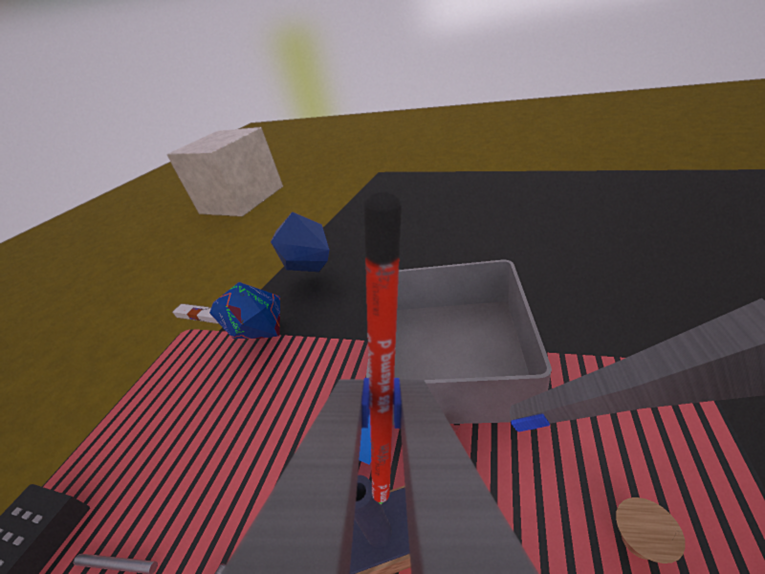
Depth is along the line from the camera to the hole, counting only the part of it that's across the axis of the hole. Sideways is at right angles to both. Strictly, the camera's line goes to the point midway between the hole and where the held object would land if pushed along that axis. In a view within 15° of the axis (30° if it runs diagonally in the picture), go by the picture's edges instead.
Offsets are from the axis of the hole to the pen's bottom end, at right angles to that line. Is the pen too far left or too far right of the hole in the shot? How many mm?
Right, 6.5 mm
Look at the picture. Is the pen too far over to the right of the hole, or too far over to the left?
right
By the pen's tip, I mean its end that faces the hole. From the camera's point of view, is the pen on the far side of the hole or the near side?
The near side
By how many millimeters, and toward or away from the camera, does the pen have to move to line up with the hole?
10.2 mm away from the camera.
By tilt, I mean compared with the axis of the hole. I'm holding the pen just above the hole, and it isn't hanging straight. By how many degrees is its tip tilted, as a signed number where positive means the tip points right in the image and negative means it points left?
-10°
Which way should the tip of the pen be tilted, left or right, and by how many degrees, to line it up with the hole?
Right, 10 degrees
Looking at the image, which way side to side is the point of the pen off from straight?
Left
